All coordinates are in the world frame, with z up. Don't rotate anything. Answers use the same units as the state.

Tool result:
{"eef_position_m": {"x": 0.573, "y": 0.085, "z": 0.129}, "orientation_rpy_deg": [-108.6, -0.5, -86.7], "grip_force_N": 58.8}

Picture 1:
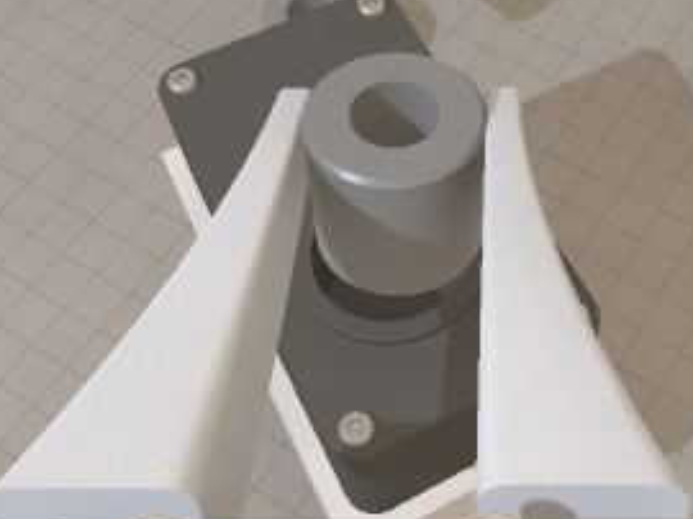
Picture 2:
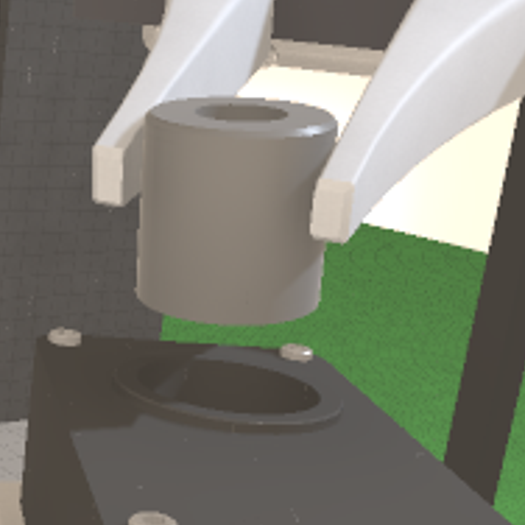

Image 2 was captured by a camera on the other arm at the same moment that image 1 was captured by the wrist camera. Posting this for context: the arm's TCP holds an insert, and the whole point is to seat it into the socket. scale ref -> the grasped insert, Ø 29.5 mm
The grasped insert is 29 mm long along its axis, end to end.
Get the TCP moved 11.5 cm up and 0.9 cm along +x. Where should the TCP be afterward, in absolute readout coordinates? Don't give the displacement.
{"x": 0.582, "y": 0.085, "z": 0.244}
